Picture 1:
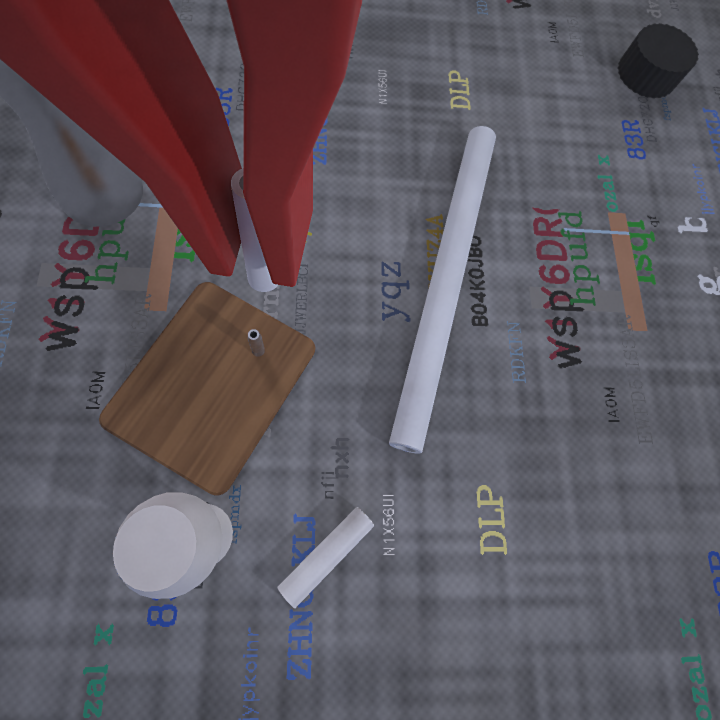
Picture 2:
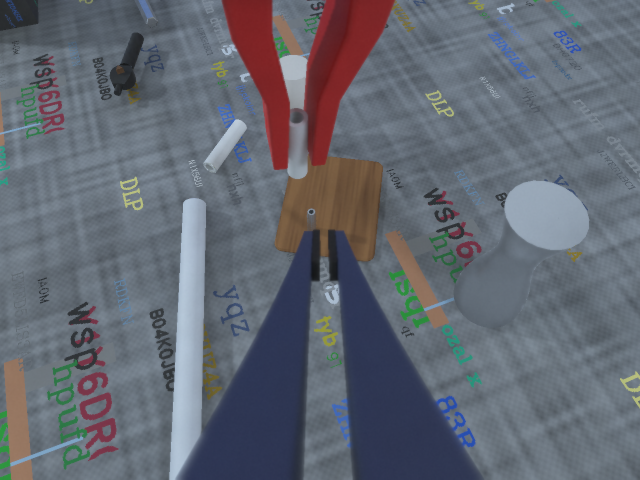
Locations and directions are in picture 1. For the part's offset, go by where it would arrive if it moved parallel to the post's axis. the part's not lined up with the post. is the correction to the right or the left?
to the left
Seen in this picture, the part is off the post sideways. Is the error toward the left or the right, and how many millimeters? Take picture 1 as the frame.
Toward the right, 5.8 mm
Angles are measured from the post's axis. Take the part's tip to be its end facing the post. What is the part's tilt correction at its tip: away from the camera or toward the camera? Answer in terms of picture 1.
The tip needs 5° away from the camera.
